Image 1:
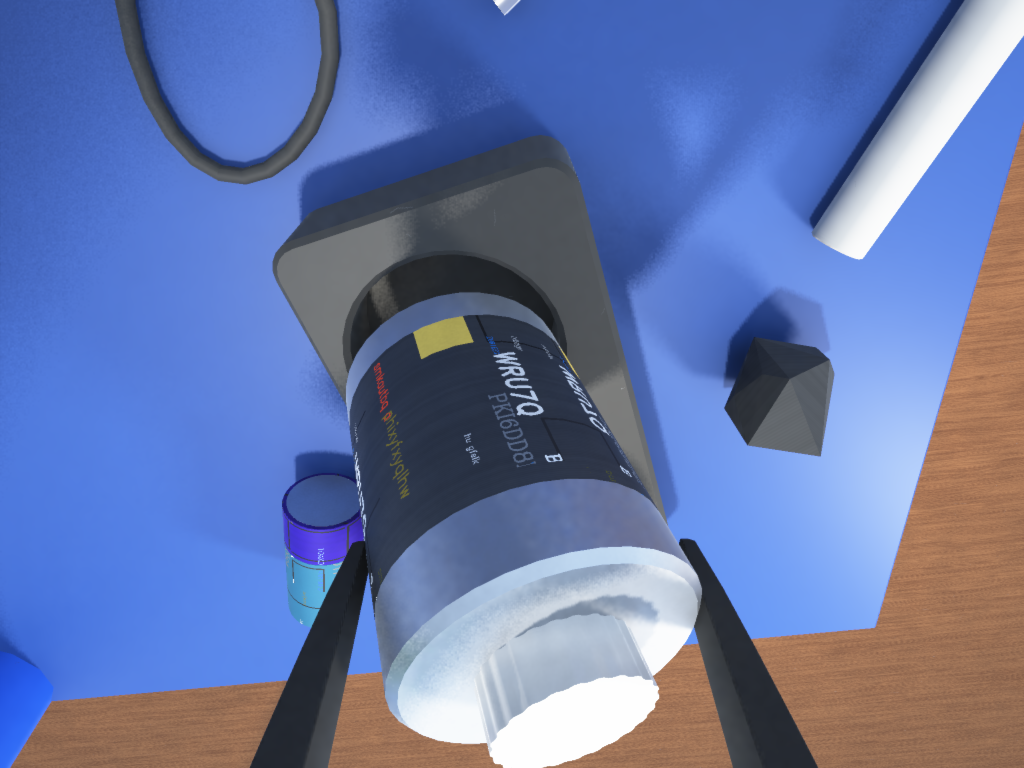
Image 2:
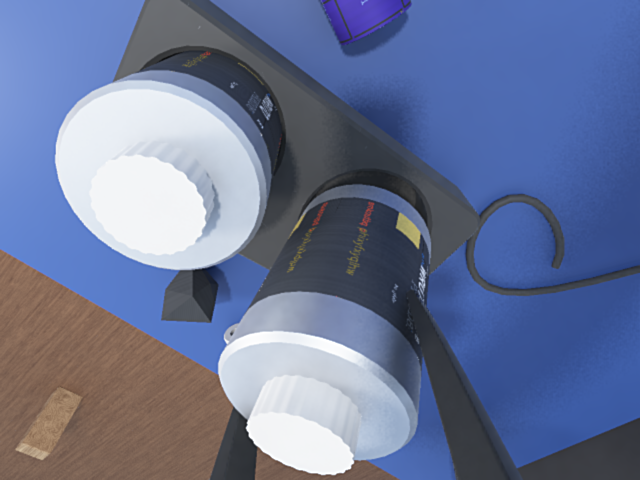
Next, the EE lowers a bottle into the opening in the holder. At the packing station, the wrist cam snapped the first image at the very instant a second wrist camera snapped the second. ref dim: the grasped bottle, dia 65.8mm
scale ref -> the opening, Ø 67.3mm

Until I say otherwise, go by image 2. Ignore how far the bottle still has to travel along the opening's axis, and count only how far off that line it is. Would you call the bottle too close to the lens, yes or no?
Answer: Yes
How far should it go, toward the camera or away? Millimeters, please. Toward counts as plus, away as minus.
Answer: -2.0 mm
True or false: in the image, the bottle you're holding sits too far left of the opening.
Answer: True
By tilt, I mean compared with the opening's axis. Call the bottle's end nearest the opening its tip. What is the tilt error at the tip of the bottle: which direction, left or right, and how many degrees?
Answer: Right, 17°
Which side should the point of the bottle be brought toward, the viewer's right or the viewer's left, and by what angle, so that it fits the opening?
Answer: The viewer's left, 17°
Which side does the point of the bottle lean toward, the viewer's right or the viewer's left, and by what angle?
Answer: The viewer's right, 17°
